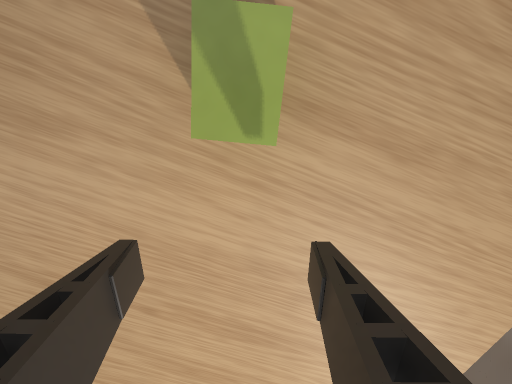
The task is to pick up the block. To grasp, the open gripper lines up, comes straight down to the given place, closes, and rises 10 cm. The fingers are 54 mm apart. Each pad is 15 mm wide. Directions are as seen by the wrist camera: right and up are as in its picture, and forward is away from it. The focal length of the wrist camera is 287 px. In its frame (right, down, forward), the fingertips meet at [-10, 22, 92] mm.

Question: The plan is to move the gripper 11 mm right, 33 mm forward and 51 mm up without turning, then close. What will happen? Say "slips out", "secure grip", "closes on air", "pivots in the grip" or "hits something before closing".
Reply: secure grip

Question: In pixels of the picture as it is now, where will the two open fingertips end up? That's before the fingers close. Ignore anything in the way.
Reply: [197, 125] and [321, 126]
